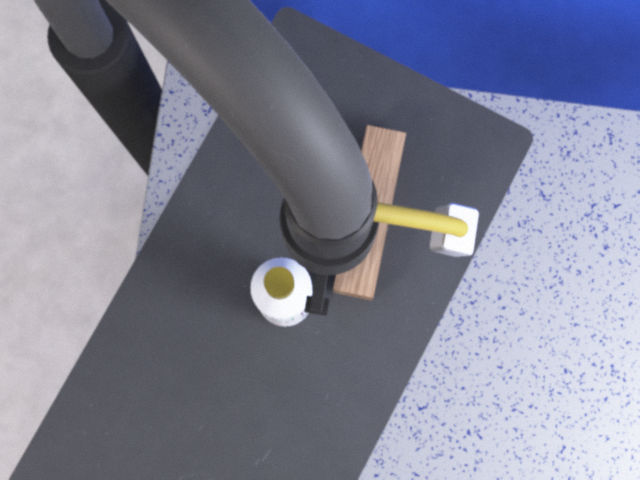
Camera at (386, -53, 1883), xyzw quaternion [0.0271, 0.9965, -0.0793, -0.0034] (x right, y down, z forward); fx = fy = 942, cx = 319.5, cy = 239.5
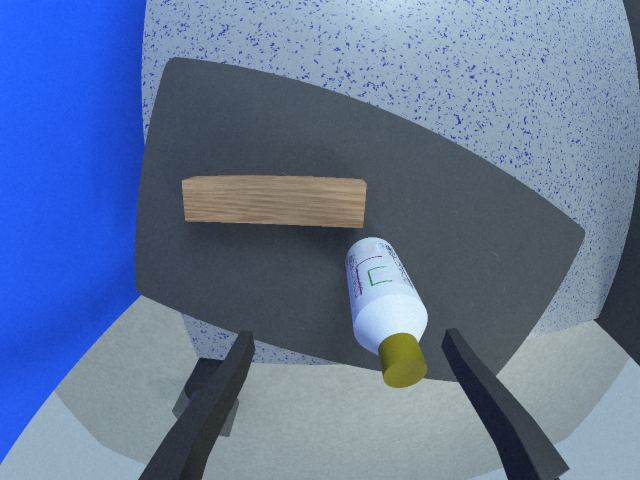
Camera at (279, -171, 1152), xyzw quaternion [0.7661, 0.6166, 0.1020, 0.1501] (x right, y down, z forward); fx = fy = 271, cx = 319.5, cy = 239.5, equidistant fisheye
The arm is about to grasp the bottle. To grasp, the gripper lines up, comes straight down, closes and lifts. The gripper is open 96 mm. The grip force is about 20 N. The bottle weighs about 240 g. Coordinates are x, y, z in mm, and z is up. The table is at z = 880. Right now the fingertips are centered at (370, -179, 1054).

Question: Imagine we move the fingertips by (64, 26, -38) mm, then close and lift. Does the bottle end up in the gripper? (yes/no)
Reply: no
